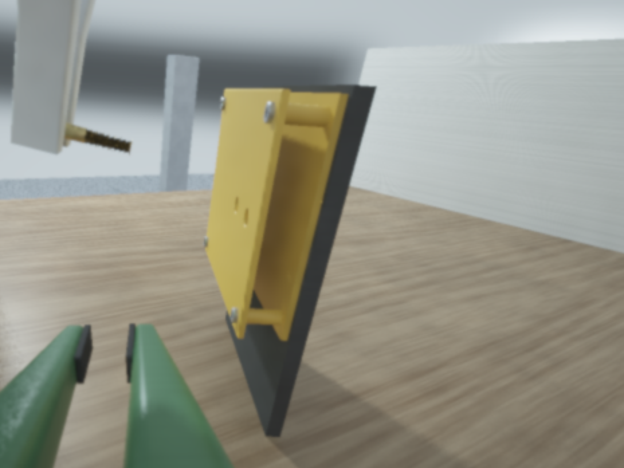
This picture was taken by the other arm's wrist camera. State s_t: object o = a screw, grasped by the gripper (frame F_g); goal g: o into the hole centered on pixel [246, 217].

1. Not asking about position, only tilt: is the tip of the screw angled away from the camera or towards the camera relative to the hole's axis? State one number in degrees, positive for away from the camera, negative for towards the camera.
2

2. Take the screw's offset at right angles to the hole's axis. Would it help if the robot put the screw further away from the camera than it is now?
Yes

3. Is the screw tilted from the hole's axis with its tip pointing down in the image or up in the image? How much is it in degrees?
down, 10°

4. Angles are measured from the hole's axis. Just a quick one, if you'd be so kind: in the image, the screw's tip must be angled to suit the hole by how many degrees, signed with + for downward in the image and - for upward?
-10°
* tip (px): (131, 148)
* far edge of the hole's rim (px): (244, 217)
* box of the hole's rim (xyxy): [244, 209, 248, 225]
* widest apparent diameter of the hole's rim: 16 px
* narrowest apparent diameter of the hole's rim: 4 px
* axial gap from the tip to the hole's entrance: 36 mm
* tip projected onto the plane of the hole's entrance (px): (266, 157)
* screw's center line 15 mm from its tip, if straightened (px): (74, 144)
